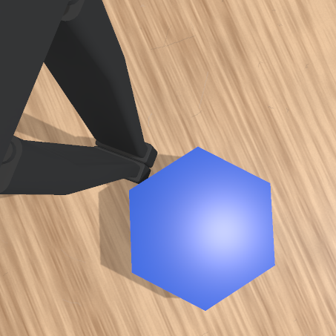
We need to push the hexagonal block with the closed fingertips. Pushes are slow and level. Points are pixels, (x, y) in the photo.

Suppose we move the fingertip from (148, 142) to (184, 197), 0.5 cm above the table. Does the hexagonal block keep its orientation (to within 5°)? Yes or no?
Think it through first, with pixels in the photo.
In the photo, it goes mostly down.
The center of mass is at (203, 228).
The push's line passes through the center of mass.
Pushing down, through the center of mass, slides it with almost no turn.
Answer: Yes
